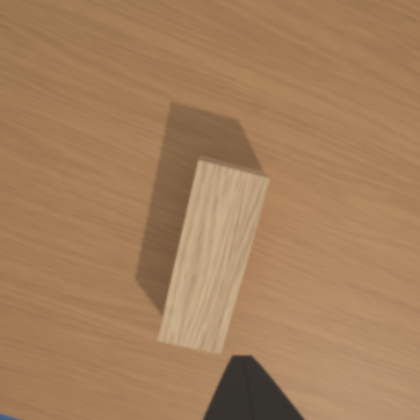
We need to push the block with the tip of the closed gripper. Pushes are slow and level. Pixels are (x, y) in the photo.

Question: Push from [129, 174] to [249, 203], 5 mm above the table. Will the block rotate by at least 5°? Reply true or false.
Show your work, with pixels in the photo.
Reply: In the photo, it goes mostly right.
The center of mass is at [210, 255]. Projected to the push's height, it's at [210, 250].
The push's line passes above the center of mass.
Pushing right, above the center of mass, turns it clockwise.
Answer: true
